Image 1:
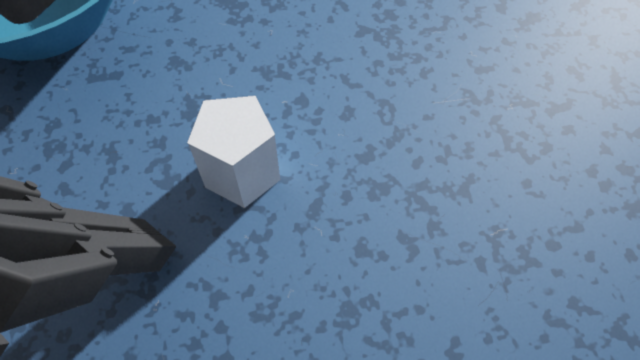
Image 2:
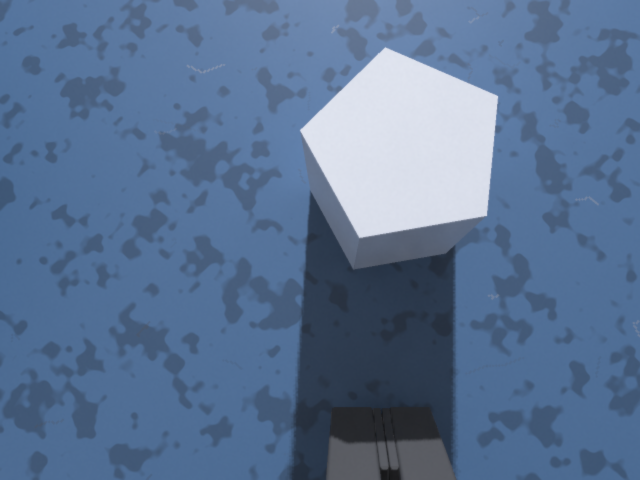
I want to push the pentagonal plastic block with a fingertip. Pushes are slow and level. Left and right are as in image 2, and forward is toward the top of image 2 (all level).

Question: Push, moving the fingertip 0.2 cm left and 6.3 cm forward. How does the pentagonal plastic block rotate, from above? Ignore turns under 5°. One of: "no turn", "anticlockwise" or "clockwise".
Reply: clockwise

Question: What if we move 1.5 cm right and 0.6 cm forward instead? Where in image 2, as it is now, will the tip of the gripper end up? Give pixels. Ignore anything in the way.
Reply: (444, 406)
